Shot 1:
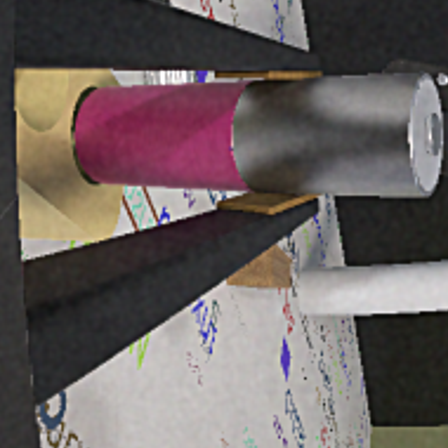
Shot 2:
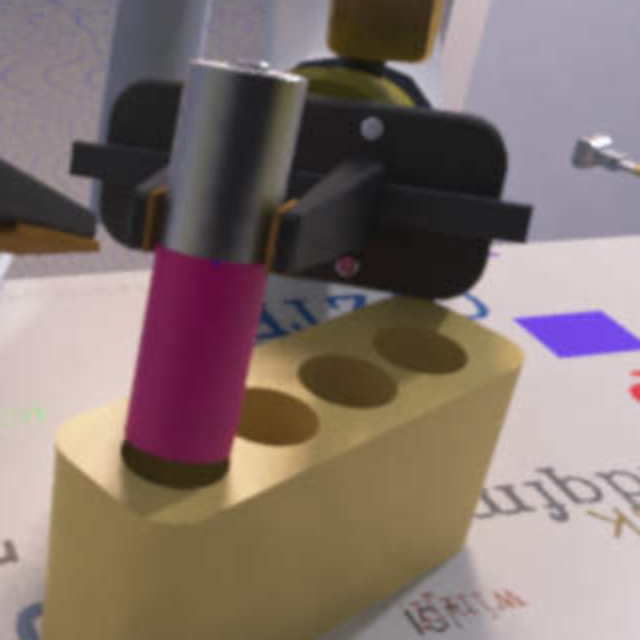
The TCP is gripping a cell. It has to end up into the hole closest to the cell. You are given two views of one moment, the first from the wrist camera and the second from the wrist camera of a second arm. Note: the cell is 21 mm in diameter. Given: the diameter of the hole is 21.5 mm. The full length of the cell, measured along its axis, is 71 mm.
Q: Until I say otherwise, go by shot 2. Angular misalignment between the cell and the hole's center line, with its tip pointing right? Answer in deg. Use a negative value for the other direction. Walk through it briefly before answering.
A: Tip at (177, 442)
50 mm back along its center line: (226, 183)
If it were straight, that would be at (212, 201)
The difference has a component of 11.9 px right
At about 5.81 px/mm, that's 11.9 / 5.81 = 2.0 mm
Its back end leans asin(2.0 / 50) = 2° that way, so its tip points left
So: -2

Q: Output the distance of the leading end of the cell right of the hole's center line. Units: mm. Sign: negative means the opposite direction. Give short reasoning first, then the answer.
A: Tip at (177, 442), hole at (175, 455)
Gap along the axis ≈ 2.9 mm
Pushed straight in, it lands at (175, 455)
Its miss has a component of 0.0 px right
Scale that way ≈ 5.23 px/mm
Offset = 0.0 / 5.23 = 0.0 mm
So: 0.0

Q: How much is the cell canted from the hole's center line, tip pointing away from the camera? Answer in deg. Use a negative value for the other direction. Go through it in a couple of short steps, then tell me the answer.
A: If it were straight, the cell would be seen about 55° from end-on
It's seen about 70° from end-on
Its back end leans 70 - 55 = 15° away from the camera, so its tip points towards the camera
So: -15

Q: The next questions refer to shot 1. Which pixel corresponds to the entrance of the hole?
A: (94, 135)

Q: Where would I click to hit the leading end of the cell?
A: (106, 135)

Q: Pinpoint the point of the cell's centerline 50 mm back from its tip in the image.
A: (320, 135)

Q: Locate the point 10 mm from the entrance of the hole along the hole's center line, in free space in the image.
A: (136, 134)

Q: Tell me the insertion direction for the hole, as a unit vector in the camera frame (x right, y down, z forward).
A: [-0.98, 0.05, 0.18]

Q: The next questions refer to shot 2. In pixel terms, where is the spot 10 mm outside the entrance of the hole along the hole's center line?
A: (181, 412)

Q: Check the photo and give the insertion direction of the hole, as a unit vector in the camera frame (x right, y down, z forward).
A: [-0.06, 0.85, 0.52]

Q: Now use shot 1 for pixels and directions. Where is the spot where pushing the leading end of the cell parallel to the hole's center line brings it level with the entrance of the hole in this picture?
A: (94, 135)
